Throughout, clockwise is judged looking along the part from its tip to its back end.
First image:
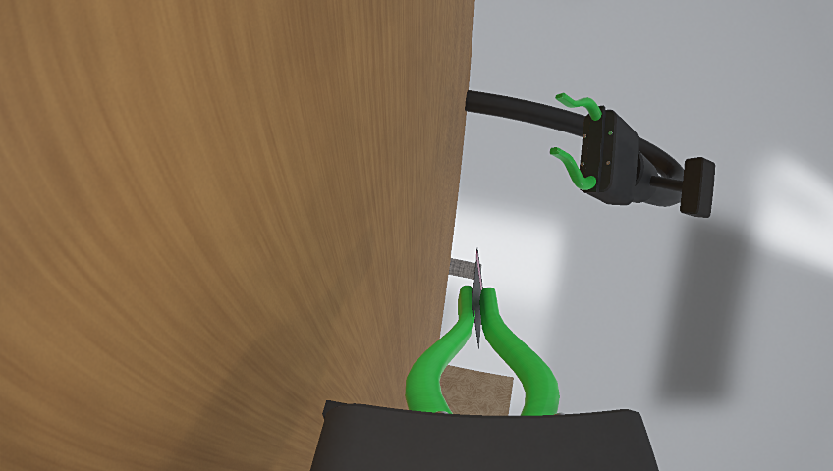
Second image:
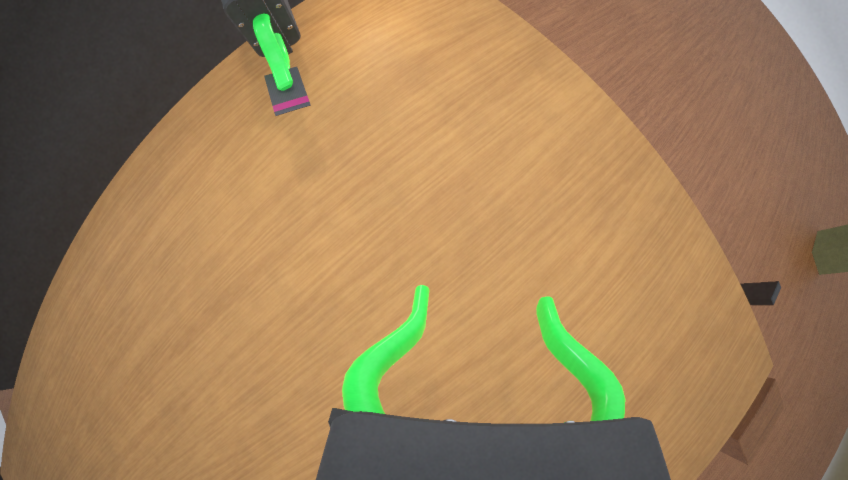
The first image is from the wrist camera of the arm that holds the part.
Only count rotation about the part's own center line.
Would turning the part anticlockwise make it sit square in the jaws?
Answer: Yes

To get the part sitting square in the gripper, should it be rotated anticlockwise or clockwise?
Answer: Anticlockwise

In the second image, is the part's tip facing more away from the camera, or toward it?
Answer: Toward

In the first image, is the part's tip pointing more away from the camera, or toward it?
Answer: Away
